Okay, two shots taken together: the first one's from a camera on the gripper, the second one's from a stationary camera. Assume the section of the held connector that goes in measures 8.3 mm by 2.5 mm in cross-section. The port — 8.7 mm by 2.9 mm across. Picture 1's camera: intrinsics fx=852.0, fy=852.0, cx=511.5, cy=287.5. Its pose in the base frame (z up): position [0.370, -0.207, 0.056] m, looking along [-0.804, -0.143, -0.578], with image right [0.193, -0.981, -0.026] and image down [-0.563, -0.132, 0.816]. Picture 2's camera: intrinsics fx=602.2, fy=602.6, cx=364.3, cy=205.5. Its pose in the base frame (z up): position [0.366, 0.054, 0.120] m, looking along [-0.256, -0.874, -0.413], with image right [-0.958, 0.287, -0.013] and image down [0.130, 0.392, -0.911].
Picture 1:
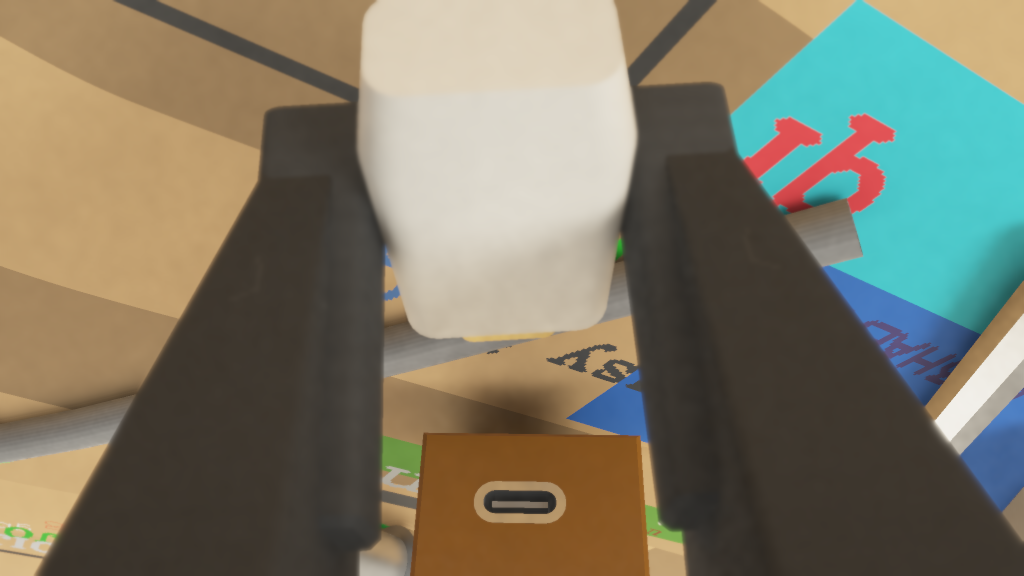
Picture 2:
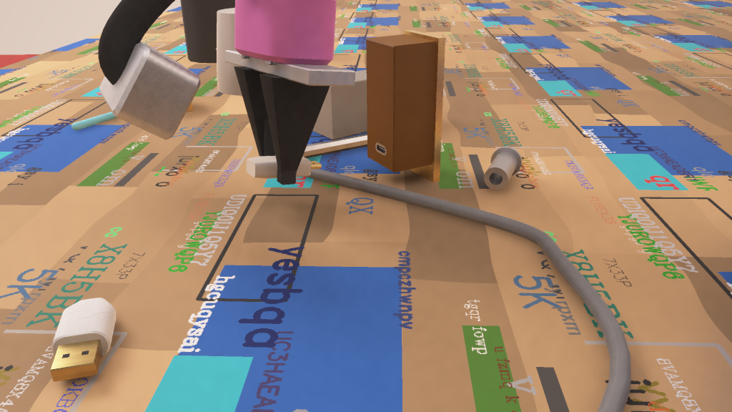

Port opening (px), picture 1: (519, 502)
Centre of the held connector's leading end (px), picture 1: (508, 327)
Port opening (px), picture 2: (380, 148)
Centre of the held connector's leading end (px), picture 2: (318, 164)
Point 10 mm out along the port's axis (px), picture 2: (363, 152)
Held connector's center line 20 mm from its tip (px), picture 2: (279, 166)
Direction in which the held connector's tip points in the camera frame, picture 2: [0.87, -0.08, 0.49]
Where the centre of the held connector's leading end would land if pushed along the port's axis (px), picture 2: (381, 151)
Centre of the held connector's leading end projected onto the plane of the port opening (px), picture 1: (516, 490)
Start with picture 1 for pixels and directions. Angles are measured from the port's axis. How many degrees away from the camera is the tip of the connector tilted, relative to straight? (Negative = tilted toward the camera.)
8°
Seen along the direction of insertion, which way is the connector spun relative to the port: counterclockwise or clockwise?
It's spun counterclockwise.
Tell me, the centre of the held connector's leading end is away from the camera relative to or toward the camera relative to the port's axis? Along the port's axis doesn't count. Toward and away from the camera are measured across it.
Away
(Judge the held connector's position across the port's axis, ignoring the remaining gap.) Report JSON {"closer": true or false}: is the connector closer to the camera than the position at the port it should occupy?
{"closer": false}
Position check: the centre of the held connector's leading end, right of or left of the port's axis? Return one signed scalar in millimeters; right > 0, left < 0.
-0.3
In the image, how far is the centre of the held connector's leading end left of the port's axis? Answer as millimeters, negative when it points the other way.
+0.3
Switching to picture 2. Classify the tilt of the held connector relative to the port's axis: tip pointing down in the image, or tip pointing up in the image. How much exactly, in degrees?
8° down
